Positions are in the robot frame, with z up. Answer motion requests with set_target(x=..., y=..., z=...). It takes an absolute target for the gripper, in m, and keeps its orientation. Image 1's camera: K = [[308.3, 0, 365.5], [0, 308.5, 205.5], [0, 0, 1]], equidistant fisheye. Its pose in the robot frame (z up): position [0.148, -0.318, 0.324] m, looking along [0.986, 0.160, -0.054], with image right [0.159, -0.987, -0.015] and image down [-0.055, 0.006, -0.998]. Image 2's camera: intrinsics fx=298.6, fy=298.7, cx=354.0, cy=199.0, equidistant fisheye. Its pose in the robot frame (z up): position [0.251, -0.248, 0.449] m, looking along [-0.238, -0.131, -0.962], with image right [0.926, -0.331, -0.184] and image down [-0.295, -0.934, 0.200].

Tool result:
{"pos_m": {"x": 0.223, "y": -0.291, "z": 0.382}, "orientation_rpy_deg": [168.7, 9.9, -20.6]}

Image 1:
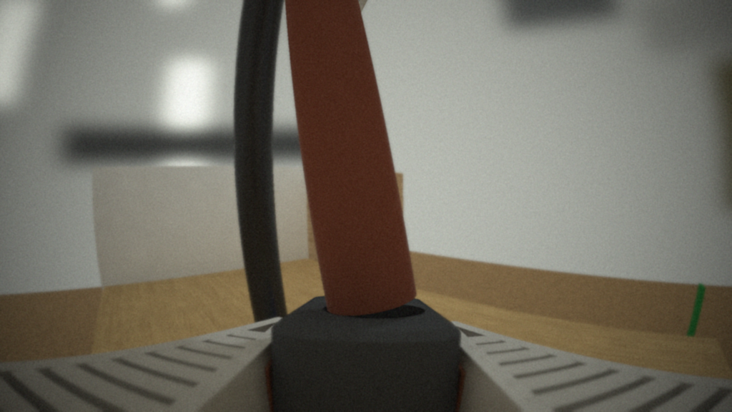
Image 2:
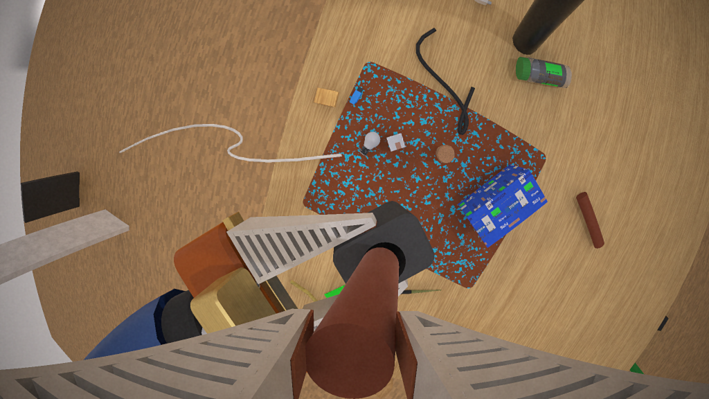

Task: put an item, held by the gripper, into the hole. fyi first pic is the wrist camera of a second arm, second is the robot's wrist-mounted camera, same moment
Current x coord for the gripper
0.223 m
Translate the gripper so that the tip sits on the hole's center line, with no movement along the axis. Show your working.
Now at {"x": 0.223, "y": -0.291, "z": 0.382}
Move by {"x": 0.003, "y": 0.000, "z": -0.001}
x: 0.223 + 0.003 = 0.226
y: -0.291 + 0.000 = -0.291
z: 0.382 - 0.001 = 0.381
Final answer: set_target(x=0.226, y=-0.291, z=0.381)
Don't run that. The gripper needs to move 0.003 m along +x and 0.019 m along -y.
set_target(x=0.226, y=-0.310, z=0.382)
